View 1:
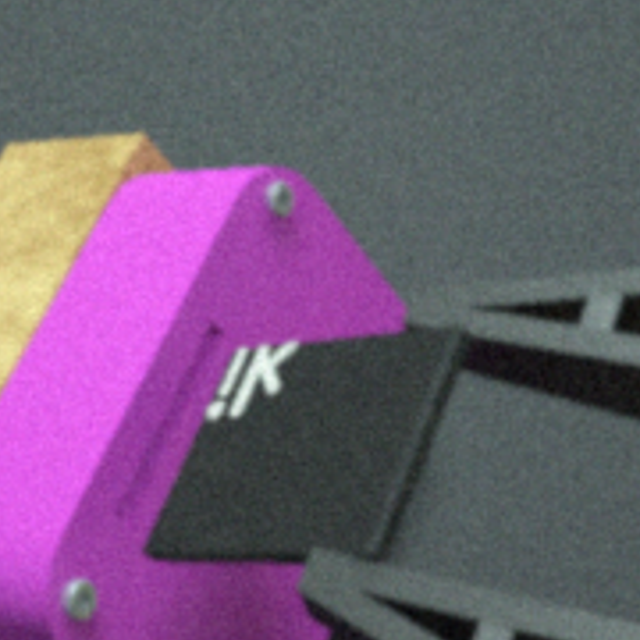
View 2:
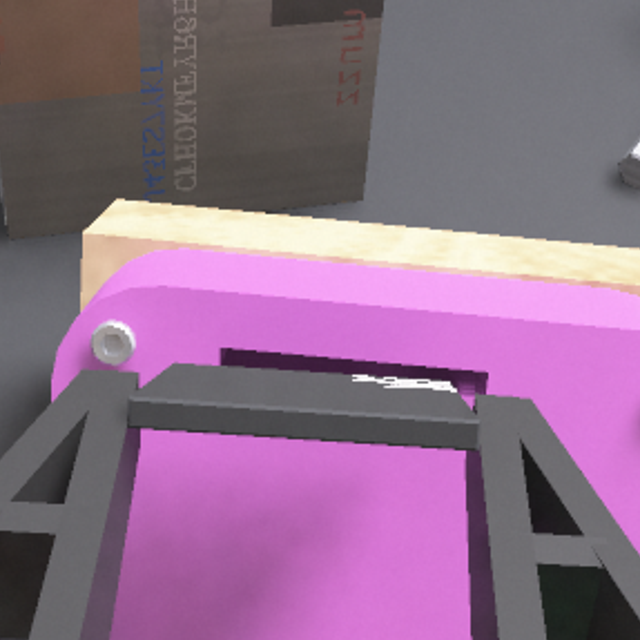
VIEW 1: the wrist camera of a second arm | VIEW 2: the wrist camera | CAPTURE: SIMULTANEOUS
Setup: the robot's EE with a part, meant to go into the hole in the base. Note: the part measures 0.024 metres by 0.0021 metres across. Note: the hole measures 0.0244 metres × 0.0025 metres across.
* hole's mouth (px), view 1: [171, 420]
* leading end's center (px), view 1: [194, 453]
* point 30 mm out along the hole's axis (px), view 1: [403, 434]
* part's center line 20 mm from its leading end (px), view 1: [331, 446]
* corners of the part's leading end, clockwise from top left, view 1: [233, 350], [245, 361], [154, 562], [139, 551]
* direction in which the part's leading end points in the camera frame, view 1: [-0.70, 0.12, 0.71]
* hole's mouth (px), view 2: [353, 373]
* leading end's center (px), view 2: [311, 383]
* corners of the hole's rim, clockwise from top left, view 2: [220, 347], [488, 372], [485, 398], [218, 373]
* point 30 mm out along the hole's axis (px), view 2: [352, 471]
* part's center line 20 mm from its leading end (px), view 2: [307, 406]
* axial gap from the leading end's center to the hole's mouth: 5 mm
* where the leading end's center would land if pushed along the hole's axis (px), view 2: [312, 369]
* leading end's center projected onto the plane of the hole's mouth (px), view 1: [156, 450]
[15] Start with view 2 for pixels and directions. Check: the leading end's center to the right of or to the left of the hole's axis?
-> left
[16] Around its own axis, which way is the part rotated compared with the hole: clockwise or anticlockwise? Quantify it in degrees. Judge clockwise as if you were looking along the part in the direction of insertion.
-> 1° anticlockwise
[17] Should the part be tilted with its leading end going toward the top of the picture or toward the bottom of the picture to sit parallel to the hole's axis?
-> up
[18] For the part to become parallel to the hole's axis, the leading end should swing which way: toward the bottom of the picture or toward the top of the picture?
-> up
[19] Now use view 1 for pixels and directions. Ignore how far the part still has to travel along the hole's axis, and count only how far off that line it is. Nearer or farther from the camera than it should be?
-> nearer
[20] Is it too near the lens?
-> Yes
